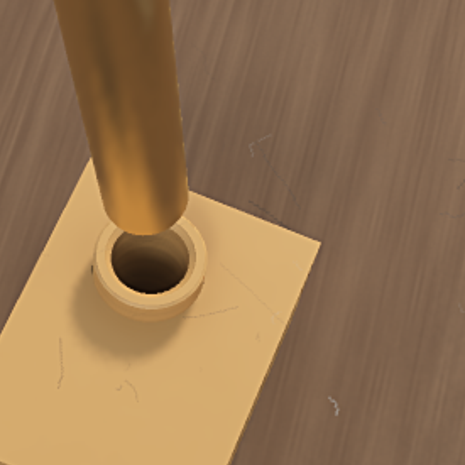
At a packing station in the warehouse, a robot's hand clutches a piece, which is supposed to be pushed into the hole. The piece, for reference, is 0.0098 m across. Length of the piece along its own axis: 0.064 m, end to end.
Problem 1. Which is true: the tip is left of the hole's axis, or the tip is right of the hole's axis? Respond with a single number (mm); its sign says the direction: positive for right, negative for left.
-2
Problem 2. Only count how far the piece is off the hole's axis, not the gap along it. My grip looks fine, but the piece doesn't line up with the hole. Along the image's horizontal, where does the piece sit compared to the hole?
To the left of it.
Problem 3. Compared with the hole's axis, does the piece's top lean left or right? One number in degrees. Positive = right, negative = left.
-7
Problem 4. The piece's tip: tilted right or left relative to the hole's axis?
Right
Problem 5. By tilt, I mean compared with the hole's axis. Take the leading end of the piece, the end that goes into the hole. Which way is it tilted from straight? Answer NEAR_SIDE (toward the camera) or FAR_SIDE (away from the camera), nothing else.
FAR_SIDE
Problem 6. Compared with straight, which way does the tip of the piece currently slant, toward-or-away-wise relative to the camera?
Away from the camera
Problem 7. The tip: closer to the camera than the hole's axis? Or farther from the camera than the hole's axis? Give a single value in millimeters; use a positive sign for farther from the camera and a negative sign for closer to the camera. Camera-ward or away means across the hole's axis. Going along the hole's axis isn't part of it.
-7
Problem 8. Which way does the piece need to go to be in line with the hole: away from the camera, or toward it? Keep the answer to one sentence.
It needs to go away from the camera.
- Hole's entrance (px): [150, 255]
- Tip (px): [145, 195]
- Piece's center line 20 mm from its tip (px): [131, 111]
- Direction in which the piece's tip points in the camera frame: [0.11, 0.32, 0.94]
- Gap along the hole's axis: 29 mm
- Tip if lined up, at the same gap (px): [164, 144]
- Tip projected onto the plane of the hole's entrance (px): [133, 300]
